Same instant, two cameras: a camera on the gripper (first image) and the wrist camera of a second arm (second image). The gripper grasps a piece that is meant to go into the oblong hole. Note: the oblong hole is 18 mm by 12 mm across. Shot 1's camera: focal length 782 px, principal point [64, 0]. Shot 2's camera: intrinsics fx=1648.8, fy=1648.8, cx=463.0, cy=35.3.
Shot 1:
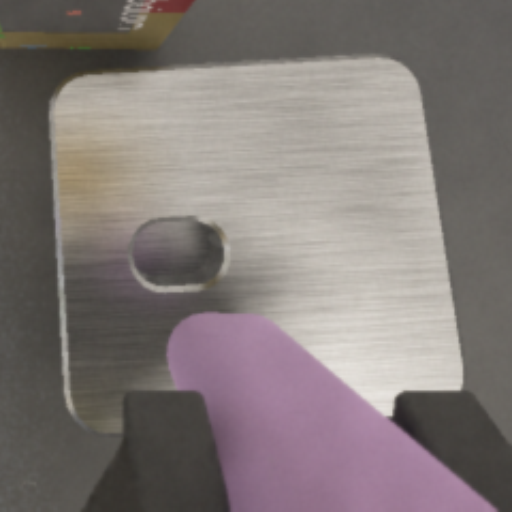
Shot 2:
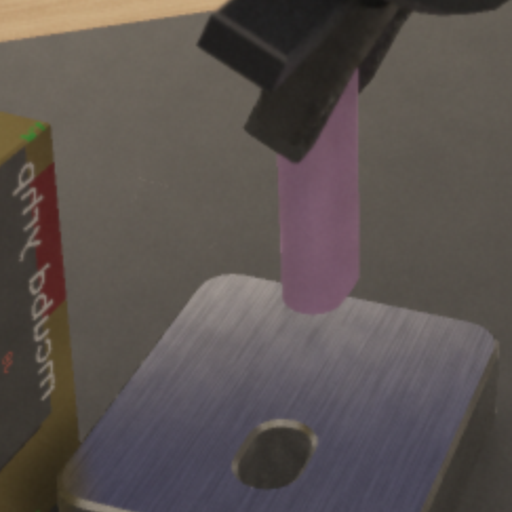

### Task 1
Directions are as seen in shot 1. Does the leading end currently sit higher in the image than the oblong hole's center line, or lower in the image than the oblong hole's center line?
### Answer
lower

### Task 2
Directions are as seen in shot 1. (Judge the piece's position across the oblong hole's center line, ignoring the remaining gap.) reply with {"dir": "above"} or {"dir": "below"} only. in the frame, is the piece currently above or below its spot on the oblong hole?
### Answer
{"dir": "below"}

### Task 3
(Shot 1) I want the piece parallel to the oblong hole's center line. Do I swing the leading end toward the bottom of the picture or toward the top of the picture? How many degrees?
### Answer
0 degrees

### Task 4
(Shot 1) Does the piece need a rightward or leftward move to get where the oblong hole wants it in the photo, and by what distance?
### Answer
Leftward, 0.7 mm

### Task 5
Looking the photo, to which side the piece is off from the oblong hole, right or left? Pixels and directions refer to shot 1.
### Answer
Right

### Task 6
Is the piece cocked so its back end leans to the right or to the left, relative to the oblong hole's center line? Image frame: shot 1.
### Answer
left

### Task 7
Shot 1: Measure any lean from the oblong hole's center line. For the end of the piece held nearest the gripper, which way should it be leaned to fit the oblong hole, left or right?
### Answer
right
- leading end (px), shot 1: [228, 355]
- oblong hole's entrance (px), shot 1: [179, 253]
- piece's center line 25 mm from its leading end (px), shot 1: [267, 409]
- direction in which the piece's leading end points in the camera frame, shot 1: [0.03, 0.21, 0.98]
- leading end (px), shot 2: [321, 284]
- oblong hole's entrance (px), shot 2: [275, 453]
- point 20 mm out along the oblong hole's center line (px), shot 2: [273, 369]
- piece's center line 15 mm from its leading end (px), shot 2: [319, 215]
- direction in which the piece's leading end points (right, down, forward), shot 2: [-0.02, 0.87, 0.48]
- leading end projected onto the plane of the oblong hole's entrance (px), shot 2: [321, 464]
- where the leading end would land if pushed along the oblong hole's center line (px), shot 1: [184, 305]
